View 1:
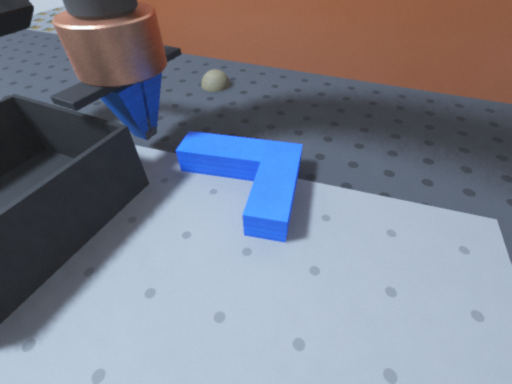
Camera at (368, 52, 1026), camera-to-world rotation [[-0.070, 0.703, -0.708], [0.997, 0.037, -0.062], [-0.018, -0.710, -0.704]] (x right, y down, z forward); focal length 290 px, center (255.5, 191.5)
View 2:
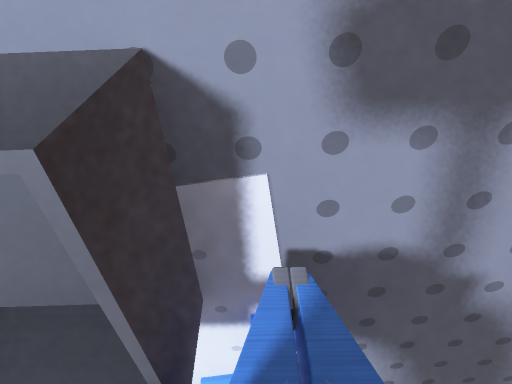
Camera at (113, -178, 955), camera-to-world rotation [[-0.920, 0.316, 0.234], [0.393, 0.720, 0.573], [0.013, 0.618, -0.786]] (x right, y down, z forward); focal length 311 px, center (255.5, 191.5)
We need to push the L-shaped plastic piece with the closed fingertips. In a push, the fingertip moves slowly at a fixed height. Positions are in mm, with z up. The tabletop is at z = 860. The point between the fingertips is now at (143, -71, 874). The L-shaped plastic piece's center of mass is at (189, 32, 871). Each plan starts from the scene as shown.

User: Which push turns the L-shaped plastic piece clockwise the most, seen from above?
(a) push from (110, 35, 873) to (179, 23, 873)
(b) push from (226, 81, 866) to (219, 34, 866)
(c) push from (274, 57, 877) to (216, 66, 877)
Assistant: (b)

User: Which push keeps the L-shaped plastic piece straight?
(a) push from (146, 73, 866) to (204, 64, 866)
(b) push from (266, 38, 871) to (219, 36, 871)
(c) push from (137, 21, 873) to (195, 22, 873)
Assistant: (b)

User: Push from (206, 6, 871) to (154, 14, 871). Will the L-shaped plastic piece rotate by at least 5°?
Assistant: Yes

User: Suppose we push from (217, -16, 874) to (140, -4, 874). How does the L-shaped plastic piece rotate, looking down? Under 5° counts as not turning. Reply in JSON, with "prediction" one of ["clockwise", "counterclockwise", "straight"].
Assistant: {"prediction": "clockwise"}

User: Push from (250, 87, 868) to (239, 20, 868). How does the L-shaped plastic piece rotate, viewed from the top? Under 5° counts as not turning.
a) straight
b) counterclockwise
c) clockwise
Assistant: c

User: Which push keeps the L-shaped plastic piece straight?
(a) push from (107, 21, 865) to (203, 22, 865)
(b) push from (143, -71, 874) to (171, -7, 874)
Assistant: (b)
